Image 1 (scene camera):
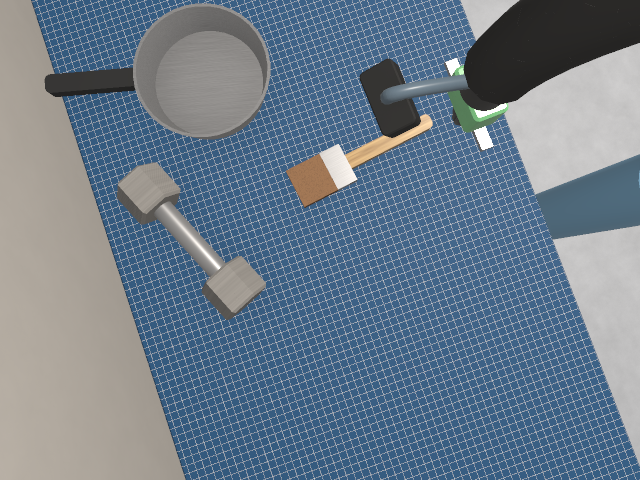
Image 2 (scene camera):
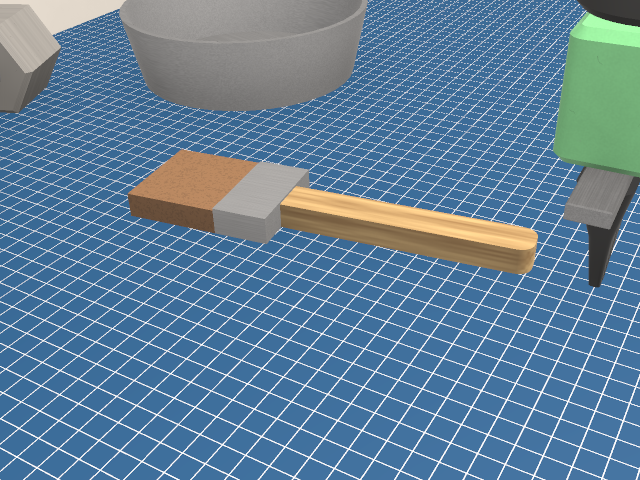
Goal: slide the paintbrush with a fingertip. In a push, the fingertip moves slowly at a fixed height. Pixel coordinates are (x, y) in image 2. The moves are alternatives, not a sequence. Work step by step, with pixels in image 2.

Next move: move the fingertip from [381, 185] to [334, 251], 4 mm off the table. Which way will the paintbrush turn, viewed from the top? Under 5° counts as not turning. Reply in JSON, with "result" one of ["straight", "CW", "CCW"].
Center of mass: [290, 206]
Looking along the push, its line passes 32 mm left of the center of mass.
Pushing on the left turns it clockwise.
Answer: {"result": "CW"}

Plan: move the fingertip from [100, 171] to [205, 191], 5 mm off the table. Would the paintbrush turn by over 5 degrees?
Center of mass: [290, 206]
The line of the push goes through the center of mass.
That leaves almost no lever to turn it.
Answer: No.

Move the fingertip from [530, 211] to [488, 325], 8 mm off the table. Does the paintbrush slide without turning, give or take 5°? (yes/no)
Center of mass: [290, 206]
Looking along the push, its line passes 104 mm left of the center of mass.
Pushing on the left turns it clockwise.
Answer: no
